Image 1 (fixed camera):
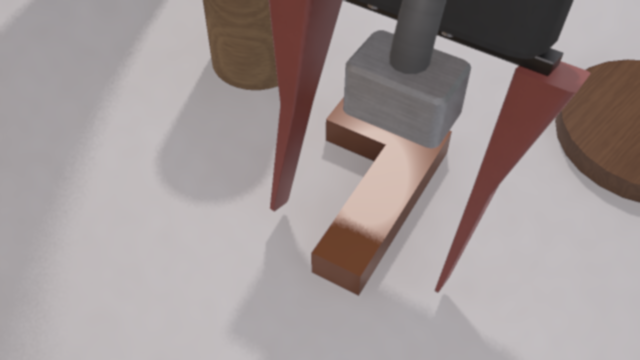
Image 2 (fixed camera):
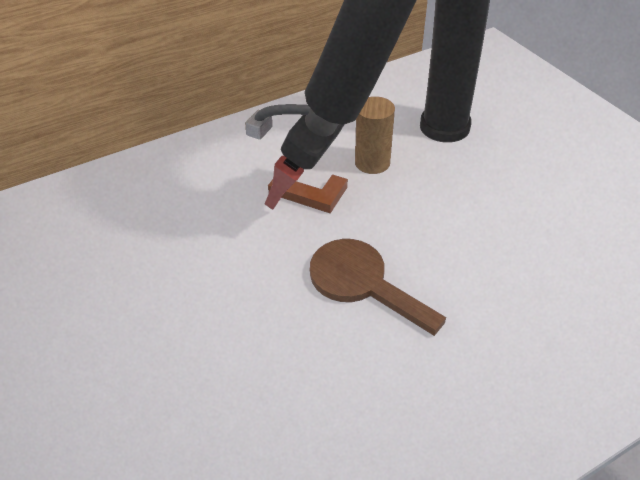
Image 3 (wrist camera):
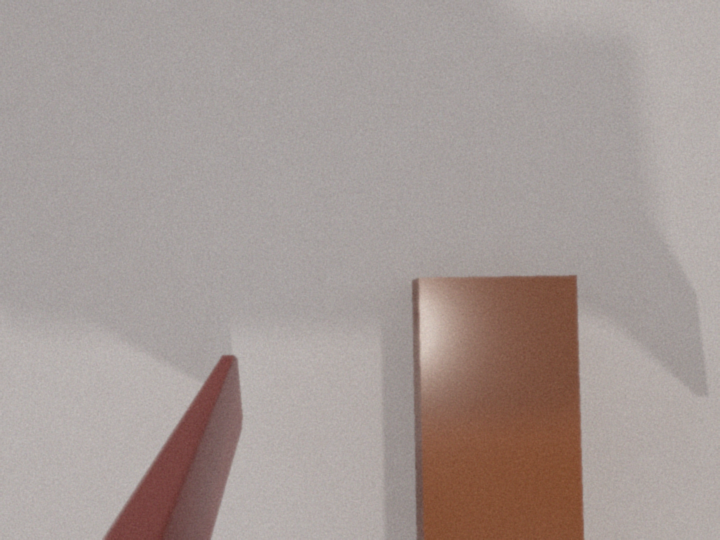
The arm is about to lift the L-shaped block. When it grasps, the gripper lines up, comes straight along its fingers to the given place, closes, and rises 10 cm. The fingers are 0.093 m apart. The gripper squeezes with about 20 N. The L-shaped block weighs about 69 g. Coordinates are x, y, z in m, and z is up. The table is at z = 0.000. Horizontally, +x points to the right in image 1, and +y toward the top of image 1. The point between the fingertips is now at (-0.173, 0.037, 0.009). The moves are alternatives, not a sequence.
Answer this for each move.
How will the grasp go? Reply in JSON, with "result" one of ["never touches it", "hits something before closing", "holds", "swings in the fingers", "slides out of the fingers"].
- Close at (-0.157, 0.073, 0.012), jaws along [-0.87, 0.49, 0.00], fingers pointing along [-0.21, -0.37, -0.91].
{"result": "holds"}
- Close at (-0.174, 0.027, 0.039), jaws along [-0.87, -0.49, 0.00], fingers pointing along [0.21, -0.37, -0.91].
{"result": "never touches it"}
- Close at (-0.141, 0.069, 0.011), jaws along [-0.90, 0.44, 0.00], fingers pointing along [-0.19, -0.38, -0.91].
{"result": "holds"}
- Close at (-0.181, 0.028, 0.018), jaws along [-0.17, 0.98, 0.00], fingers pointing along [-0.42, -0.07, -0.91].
{"result": "slides out of the fingers"}
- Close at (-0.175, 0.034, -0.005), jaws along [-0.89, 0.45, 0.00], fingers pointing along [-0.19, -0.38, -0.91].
{"result": "hits something before closing"}
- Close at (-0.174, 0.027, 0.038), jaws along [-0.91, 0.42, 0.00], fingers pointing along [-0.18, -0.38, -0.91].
{"result": "never touches it"}
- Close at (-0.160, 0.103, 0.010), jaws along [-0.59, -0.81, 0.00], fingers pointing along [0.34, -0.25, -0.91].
{"result": "holds"}
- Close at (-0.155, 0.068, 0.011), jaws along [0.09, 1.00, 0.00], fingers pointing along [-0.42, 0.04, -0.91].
{"result": "hits something before closing"}
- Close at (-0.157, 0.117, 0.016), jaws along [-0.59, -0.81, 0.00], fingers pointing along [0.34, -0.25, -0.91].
{"result": "holds"}
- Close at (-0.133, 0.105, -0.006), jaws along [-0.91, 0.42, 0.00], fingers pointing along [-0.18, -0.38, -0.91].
{"result": "hits something before closing"}
